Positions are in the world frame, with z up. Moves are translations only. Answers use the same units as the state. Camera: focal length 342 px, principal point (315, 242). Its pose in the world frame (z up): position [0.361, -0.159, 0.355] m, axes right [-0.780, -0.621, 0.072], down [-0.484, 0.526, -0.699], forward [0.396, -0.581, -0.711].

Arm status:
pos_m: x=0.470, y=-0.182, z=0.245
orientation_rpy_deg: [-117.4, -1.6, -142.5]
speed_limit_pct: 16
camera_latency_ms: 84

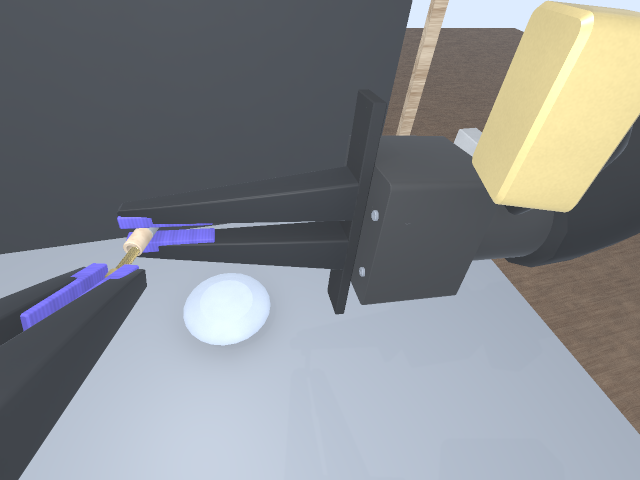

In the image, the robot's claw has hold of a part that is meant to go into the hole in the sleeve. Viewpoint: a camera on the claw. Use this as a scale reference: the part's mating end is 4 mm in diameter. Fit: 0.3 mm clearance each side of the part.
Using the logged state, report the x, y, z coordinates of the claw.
x=0.470, y=-0.182, z=0.245

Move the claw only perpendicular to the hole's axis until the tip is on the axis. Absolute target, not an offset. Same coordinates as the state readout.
x=0.471, y=-0.181, z=0.245
